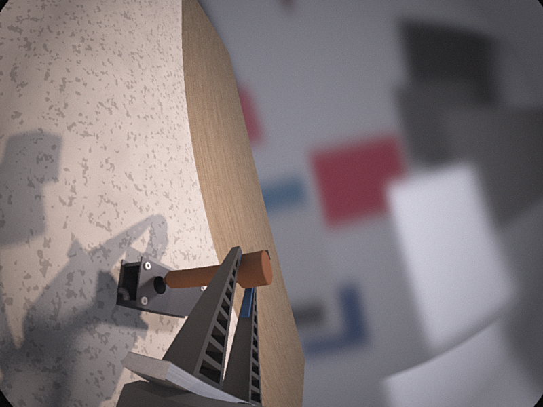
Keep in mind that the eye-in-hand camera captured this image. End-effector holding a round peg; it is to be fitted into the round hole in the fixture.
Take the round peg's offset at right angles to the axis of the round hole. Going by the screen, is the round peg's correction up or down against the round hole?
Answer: The correction is down on the screen.

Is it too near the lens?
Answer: No
